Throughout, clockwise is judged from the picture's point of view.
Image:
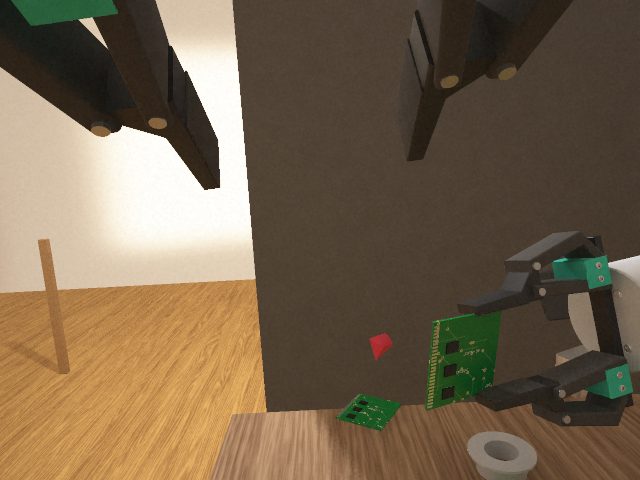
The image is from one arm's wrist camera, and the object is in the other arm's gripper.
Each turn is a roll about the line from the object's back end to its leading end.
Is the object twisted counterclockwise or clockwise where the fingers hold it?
clockwise
